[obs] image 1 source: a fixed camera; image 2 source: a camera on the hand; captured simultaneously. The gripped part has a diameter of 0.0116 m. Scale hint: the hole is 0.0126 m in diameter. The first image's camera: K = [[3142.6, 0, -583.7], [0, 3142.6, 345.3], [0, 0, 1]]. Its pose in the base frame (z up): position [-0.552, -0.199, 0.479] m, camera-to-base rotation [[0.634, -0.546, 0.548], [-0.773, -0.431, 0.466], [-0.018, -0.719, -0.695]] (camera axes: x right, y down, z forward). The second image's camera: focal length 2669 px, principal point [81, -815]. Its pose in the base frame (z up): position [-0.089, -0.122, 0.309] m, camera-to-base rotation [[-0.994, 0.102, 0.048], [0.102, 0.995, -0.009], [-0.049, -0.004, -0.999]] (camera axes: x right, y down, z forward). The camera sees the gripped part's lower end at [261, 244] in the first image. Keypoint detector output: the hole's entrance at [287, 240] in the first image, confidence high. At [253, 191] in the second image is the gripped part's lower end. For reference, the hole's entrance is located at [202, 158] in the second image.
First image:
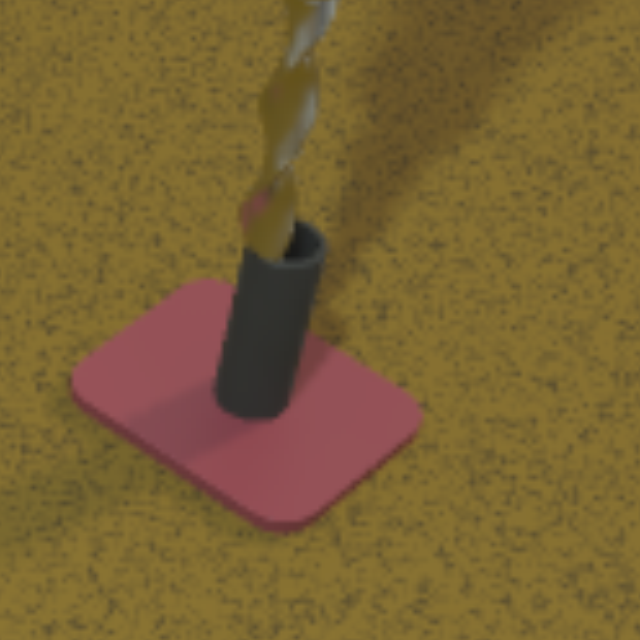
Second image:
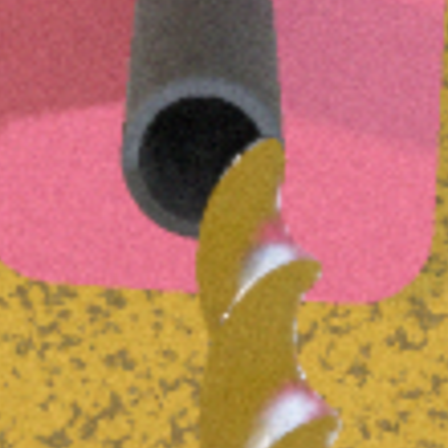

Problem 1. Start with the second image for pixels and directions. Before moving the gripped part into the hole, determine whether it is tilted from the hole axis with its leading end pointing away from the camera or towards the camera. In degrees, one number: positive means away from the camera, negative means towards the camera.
-1

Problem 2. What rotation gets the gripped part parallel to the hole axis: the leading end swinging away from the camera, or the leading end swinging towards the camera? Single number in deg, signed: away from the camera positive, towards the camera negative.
1

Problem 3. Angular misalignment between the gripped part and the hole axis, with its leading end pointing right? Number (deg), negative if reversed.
-1

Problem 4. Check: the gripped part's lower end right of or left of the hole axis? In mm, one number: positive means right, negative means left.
4.9

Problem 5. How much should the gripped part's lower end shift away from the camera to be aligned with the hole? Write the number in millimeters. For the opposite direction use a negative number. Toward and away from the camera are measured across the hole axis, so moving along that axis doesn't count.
-3.1

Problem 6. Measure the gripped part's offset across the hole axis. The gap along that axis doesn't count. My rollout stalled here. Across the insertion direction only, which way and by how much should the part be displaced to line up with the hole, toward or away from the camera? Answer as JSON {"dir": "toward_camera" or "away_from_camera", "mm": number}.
{"dir": "toward_camera", "mm": 3.1}

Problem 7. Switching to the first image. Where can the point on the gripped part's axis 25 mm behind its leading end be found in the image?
[279, 149]

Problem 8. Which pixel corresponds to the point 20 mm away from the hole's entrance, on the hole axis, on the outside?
[305, 165]

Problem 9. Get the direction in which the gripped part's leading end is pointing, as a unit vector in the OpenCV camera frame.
[0.04, 0.72, 0.69]

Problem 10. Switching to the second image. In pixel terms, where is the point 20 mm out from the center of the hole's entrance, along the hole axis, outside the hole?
[201, 239]

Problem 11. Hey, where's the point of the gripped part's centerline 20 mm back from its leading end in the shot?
[260, 279]

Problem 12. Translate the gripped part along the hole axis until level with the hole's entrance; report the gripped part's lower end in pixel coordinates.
[253, 190]

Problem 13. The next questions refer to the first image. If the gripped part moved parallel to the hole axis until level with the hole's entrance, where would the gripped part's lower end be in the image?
[261, 245]

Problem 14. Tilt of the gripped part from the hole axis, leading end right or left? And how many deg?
1° right
